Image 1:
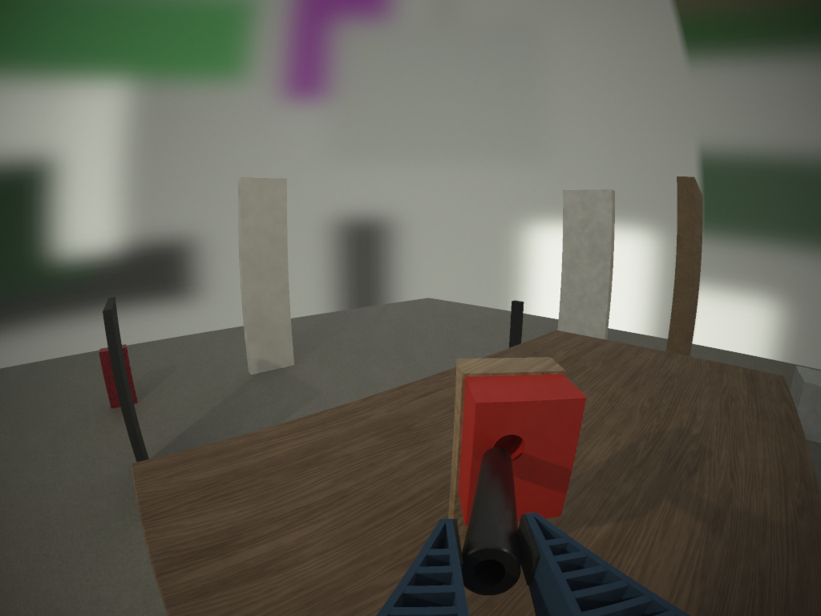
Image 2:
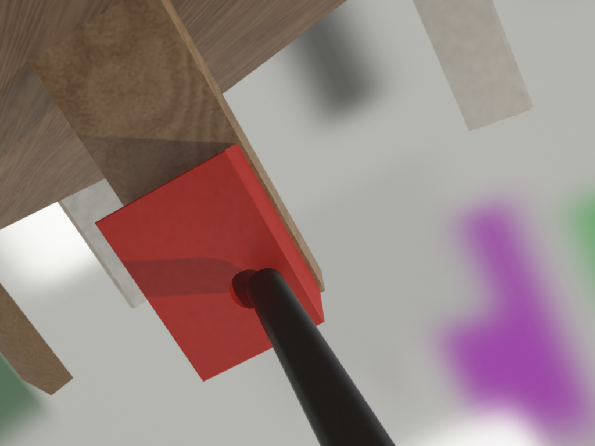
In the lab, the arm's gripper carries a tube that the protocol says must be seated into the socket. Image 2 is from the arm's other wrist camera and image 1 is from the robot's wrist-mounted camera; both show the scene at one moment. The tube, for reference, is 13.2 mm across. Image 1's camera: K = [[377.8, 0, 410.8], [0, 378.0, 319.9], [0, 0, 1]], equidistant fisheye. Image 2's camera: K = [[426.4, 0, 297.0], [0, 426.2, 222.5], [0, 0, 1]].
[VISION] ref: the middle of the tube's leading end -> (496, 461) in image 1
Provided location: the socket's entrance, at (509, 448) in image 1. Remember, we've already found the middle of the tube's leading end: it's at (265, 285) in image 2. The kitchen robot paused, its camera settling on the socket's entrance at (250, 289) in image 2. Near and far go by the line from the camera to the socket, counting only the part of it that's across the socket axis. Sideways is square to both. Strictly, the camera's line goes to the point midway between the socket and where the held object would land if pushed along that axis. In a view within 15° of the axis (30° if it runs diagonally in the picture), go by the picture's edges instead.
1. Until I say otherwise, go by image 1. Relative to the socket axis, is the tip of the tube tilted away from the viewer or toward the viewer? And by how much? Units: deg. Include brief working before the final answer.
Tip at (496, 461)
50 mm back along its center line: (494, 504)
If it were straight, that would be at (525, 542)
The difference has a component of 38.6 px toward the viewer
At about 2.12 px/mm, that's 38.6 / 2.12 = 18.2 mm
Its tail end leans asin(18.2 / 50) = 21° that way, so its tip points away from the viewer
So: Away, 21°
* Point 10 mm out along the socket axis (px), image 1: (514, 460)
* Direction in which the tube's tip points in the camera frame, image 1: [0.23, 0.10, 0.97]
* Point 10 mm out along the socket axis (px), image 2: (247, 301)
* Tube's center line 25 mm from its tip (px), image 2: (290, 329)
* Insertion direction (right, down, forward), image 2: [-0.01, -0.25, 0.97]
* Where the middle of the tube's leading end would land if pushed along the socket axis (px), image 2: (266, 276)
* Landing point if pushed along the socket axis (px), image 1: (493, 452)

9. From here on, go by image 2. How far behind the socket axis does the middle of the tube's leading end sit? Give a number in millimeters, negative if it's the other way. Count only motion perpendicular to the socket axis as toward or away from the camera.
-5.8

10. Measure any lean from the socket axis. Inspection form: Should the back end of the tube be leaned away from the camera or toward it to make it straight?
The back end should be leaned 5° toward the camera.
